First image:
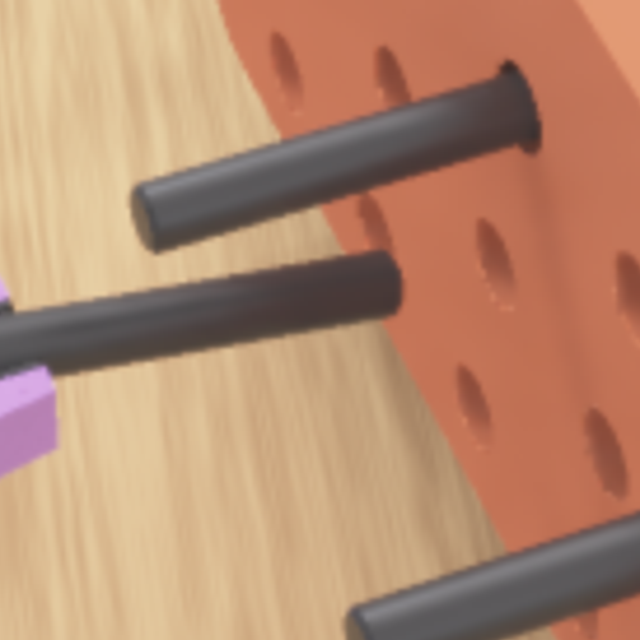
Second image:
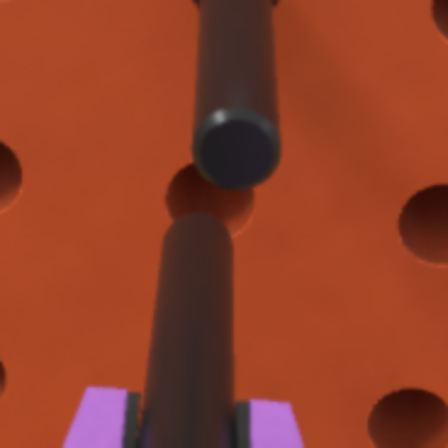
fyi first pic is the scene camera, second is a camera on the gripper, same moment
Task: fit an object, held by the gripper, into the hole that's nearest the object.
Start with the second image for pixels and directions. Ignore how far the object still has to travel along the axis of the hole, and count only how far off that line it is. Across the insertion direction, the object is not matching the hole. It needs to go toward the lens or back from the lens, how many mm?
Back from the lens, 1 mm.
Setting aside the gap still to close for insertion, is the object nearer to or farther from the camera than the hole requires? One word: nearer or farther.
nearer
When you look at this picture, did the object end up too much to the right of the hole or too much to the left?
left
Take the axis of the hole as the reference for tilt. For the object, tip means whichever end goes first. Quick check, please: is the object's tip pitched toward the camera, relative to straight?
No
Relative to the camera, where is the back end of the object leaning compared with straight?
Toward the camera
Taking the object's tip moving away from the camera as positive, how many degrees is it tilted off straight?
10°
